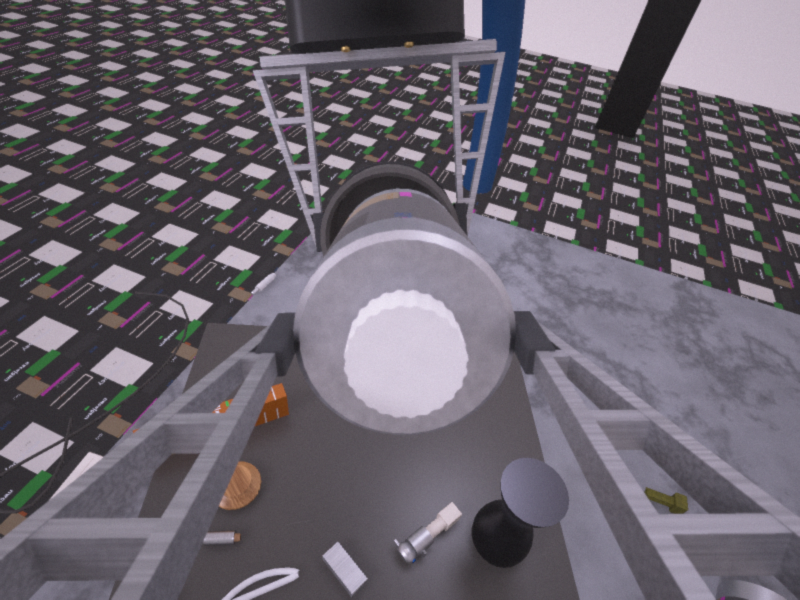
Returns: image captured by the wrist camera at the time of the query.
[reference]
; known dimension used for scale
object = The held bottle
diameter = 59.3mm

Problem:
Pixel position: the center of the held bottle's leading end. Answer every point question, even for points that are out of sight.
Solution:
(400, 249)
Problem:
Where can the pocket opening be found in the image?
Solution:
(390, 239)
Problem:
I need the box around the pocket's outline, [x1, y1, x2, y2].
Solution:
[329, 176, 451, 297]
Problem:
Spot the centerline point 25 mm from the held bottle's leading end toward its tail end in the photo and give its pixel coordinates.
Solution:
(401, 261)
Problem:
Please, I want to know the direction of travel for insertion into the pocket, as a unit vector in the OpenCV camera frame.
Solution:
[-0.01, -0.32, 0.95]
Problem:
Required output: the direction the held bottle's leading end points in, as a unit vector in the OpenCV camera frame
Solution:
[-0.01, -0.32, 0.95]
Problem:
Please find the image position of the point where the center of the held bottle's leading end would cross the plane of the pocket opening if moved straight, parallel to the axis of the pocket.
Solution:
(399, 238)
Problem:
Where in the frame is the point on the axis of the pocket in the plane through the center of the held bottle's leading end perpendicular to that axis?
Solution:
(390, 250)
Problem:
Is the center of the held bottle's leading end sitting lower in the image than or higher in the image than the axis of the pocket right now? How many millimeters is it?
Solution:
higher, 0.5 mm
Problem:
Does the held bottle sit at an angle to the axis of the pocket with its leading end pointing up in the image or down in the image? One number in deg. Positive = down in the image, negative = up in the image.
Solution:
0.0
